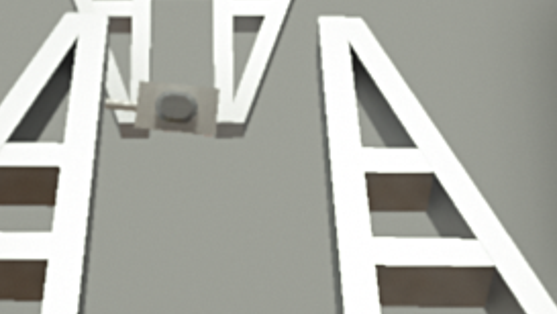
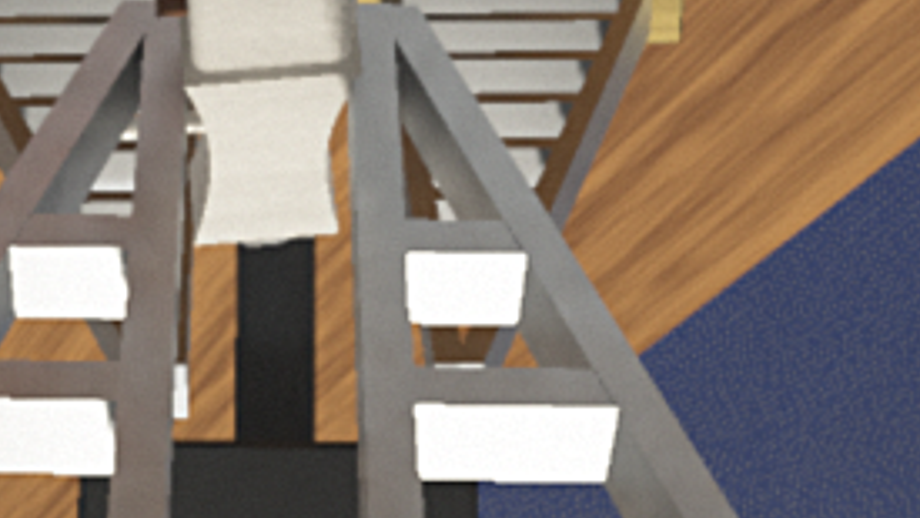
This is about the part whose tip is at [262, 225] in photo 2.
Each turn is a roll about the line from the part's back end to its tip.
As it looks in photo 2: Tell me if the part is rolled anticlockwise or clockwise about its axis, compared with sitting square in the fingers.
anticlockwise
